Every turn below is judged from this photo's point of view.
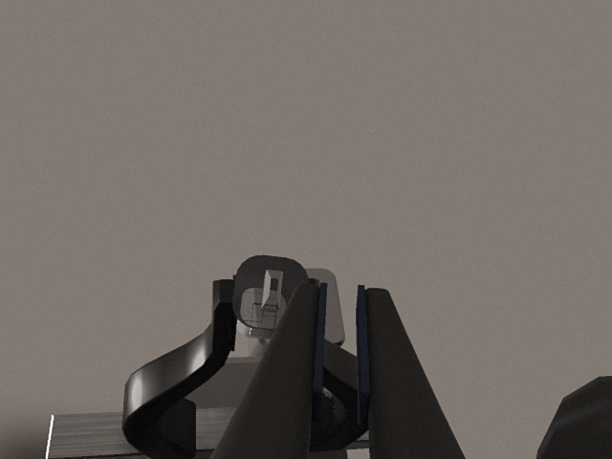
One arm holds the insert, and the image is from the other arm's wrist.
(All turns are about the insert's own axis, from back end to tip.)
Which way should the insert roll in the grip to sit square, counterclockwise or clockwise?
Counterclockwise
